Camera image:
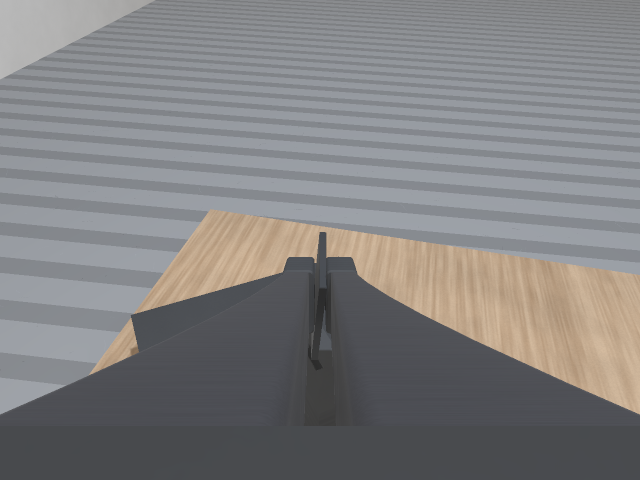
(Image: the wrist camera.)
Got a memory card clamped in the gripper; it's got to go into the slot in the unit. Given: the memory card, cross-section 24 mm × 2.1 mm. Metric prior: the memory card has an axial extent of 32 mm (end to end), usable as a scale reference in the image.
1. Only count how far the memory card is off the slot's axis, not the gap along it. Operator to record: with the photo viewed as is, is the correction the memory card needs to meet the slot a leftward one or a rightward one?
Leftward
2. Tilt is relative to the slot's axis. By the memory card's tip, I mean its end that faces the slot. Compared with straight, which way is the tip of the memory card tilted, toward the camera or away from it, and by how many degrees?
Away from the camera, 3°
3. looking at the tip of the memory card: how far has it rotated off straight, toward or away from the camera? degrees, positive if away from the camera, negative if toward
+3°
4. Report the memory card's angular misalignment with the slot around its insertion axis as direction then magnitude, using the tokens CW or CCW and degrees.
CW 26
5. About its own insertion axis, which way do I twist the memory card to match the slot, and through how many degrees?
Counterclockwise, through 26 degrees.
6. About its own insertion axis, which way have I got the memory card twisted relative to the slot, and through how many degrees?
Clockwise, through 26 degrees.
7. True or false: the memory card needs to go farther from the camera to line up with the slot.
True
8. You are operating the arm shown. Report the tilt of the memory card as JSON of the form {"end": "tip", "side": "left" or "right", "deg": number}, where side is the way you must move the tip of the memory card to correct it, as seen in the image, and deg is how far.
{"end": "tip", "side": "right", "deg": 3}
